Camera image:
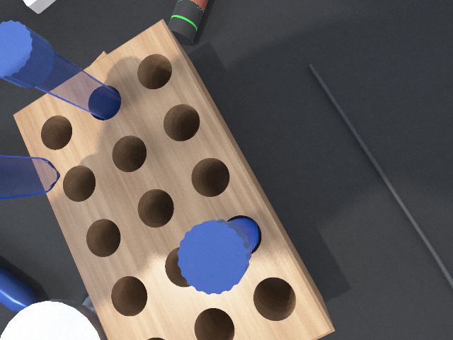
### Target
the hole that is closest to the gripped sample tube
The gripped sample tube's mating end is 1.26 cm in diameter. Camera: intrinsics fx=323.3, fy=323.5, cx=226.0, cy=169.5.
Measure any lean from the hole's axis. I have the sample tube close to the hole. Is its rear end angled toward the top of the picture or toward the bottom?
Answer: Bottom
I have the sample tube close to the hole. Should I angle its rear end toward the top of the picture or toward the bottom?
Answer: Top
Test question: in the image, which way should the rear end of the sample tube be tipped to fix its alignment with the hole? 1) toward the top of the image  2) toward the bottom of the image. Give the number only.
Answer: 1
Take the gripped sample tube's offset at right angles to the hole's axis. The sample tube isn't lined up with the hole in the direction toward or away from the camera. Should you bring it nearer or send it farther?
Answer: Nearer
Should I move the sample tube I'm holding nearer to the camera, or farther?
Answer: I should move it nearer.
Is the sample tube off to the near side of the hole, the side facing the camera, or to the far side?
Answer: far
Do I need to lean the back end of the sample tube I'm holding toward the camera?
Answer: No.
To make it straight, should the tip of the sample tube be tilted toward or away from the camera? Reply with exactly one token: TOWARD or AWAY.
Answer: TOWARD
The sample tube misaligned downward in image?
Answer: No
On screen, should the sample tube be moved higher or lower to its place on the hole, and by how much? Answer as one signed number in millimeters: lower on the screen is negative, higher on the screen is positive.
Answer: -2 mm
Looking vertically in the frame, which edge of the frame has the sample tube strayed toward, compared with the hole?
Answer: The top edge
